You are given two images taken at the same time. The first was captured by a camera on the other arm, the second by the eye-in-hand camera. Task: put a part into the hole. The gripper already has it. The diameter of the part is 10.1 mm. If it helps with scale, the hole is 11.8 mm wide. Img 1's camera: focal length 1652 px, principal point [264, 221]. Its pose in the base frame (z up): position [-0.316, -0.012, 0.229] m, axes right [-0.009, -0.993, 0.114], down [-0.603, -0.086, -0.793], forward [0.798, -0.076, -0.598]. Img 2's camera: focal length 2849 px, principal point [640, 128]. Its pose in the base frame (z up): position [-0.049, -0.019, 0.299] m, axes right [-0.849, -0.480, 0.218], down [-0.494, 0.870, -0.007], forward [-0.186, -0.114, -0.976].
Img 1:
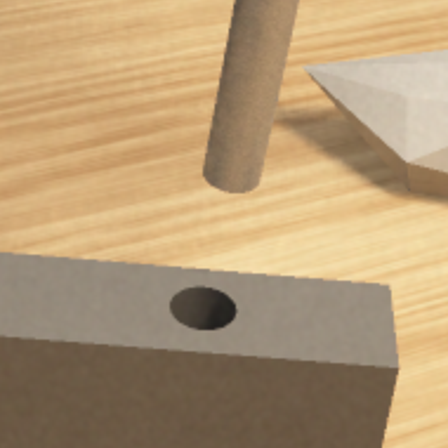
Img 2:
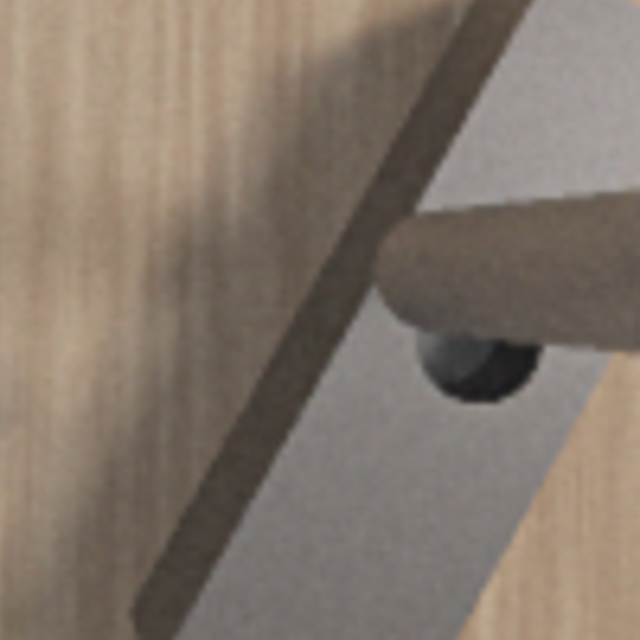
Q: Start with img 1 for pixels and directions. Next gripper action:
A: Tilt the part's tail end 3.5 degrees left, pivoting on its tip. Shift the part 2.0 mm left and 10.2 mm towards the camera. Then push it straight in.
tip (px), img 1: [231, 175]
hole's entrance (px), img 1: [203, 308]
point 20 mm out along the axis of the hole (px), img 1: [214, 217]
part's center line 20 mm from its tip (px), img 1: [251, 79]
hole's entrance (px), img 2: [480, 340]
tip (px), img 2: [435, 271]
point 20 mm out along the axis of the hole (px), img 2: [519, 355]
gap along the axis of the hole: 21.9 mm
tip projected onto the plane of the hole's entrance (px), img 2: [399, 261]
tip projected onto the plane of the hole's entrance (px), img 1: [219, 273]
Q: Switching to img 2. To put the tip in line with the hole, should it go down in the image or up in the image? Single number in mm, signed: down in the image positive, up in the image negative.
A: 7.2
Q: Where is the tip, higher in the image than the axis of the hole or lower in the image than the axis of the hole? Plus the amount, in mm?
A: 7.2 mm higher
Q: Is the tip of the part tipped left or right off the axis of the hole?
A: left
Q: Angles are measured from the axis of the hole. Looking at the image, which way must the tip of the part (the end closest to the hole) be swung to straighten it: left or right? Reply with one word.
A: right
